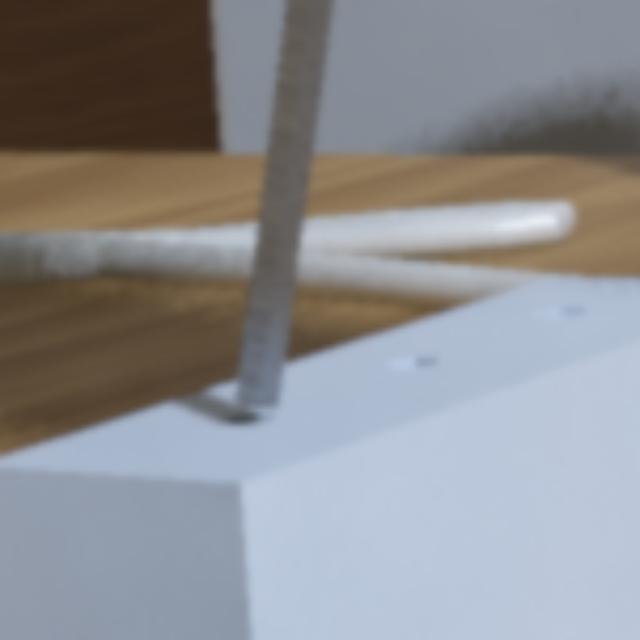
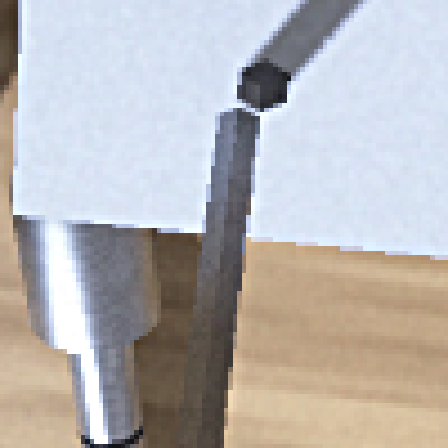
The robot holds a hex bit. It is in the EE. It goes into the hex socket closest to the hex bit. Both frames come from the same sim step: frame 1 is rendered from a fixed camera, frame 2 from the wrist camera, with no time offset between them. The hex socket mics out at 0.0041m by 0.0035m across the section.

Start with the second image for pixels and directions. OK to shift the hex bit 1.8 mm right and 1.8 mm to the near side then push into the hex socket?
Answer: Not yet. Swing the hex bit's back end 6° right and 16° to the near side, pivoting on its tip. Turn it 6° clockwise, as seen from its back end. Then make that move, and push it straight in.
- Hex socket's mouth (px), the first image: x=247, y=419
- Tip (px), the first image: x=257, y=401
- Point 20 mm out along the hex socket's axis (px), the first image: x=226, y=114
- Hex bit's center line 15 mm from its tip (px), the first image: x=286, y=183
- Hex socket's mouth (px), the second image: x=263, y=86
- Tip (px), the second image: x=239, y=122
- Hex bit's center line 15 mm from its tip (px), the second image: x=218, y=287
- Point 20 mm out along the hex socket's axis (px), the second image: x=268, y=242
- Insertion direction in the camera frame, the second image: [0.00, -0.72, 0.70]
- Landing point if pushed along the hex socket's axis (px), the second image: x=239, y=110
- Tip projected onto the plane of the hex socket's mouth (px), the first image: x=258, y=424
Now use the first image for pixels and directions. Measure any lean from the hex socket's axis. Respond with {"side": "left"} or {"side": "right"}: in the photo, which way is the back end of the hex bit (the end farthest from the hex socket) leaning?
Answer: {"side": "right"}
